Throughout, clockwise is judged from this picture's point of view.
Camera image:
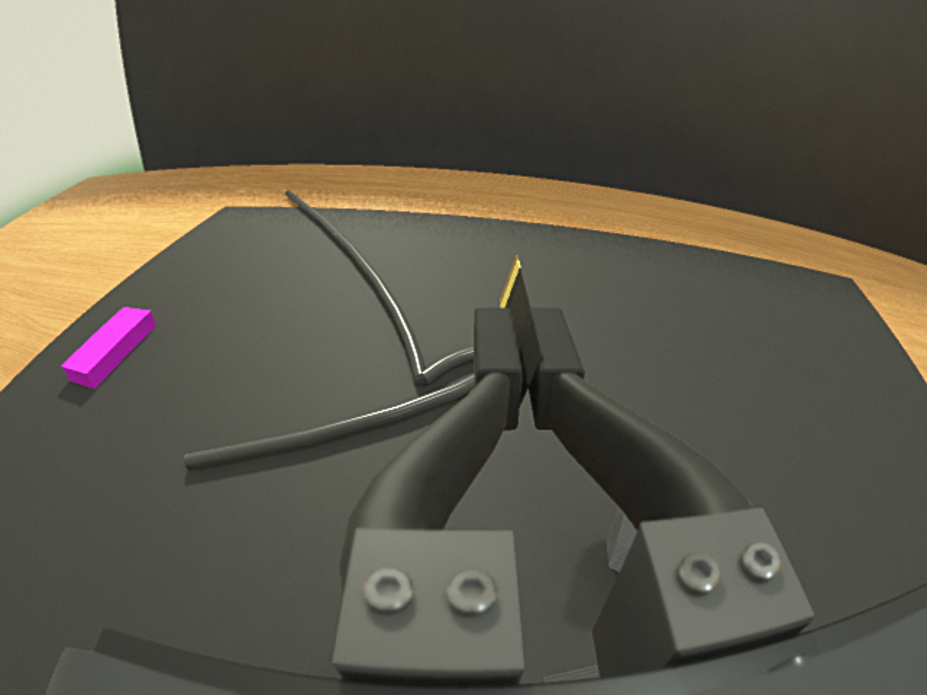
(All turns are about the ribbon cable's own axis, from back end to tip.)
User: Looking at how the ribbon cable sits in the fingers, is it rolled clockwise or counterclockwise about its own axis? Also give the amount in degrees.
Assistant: 16° clockwise
